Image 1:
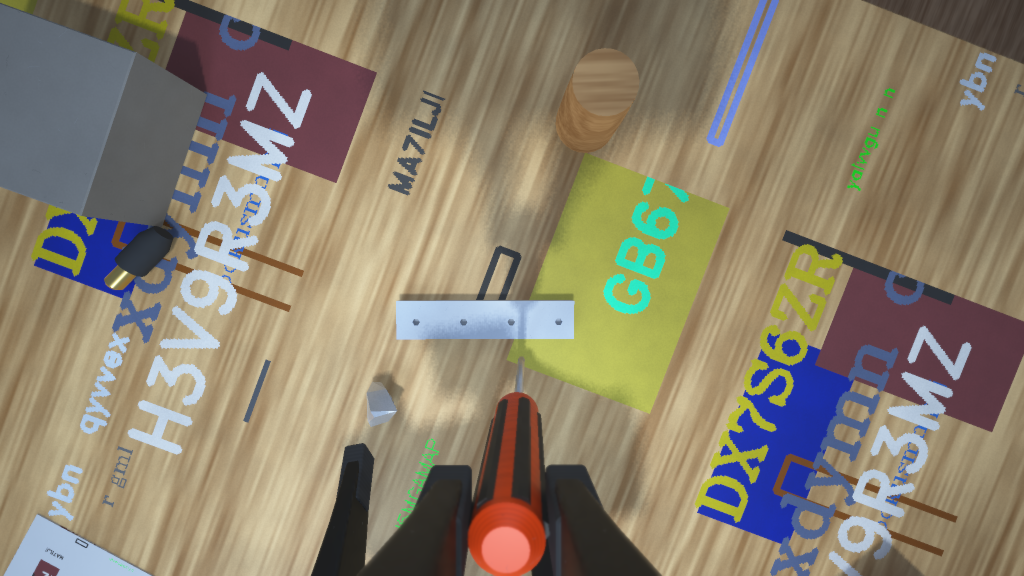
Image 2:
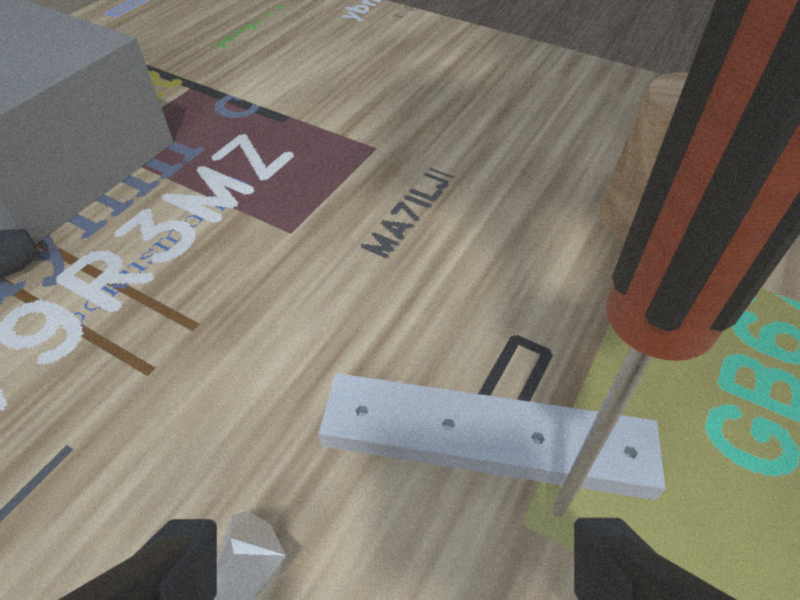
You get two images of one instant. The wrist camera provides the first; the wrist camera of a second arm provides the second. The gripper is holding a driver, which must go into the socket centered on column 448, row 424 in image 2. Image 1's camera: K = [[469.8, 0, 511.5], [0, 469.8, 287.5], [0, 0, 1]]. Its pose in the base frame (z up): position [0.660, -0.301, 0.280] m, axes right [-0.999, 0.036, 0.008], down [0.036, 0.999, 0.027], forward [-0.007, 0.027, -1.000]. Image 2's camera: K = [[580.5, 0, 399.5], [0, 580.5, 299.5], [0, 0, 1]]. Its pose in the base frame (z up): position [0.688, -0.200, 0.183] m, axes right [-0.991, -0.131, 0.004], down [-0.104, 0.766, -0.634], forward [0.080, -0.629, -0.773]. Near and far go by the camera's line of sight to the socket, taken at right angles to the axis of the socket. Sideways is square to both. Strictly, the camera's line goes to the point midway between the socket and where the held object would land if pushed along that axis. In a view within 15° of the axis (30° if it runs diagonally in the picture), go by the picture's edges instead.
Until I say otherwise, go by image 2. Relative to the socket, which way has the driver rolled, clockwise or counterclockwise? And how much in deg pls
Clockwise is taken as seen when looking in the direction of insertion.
0°

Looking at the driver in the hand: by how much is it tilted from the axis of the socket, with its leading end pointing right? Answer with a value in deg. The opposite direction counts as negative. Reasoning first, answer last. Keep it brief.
Leading end at (558, 511)
50 mm back along its center line: (603, 424)
If it were straight, that would be at (615, 416)
The difference has a component of 10.0 px left
At about 5.76 px/mm, that's 10.0 / 5.76 = 1.7 mm
Its tail end leans asin(1.7 / 50) = 2° that way, so its leading end points right
Final answer: 2

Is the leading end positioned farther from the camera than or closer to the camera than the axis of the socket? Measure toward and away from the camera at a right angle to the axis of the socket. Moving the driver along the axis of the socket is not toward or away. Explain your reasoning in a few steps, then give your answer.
Leading end at (558, 511), socket at (448, 424)
Gap along the axis ≈ 0.2 mm
Pushed straight in, it lands at (558, 511)
Its miss has a component of 41.1 px closer to the camera
Scale that way ≈ 3.47 px/mm
Offset = 41.1 / 3.47 = 11.8 mm
Final answer: Closer

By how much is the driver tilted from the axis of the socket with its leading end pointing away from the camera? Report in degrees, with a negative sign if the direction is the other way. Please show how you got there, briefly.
Leading end at (558, 511)
50 mm back along its center line: (603, 424)
If it were straight, that would be at (615, 416)
The difference has a component of 11.6 px closer to the camera
At about 4.58 px/mm, that's 11.6 / 4.58 = 2.5 mm
Its tail end leans asin(2.5 / 50) = 3° that way, so its leading end points farther from the camera
Final answer: 3

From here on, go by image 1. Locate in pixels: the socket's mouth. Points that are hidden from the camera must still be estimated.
(463, 322)

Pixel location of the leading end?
(521, 359)

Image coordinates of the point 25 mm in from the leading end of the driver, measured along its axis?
(520, 370)

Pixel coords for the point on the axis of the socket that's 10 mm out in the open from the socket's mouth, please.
(461, 324)

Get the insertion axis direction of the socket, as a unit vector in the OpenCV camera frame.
[-0.01, -0.03, 1.00]

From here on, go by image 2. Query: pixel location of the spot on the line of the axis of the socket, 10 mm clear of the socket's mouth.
(451, 406)

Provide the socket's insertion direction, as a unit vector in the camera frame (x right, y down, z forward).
[0.00, 0.63, 0.77]

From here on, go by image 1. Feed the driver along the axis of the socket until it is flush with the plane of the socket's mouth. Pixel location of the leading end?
(521, 359)

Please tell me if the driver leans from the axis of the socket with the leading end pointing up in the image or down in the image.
Up

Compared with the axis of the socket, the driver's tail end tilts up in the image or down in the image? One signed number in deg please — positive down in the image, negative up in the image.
2
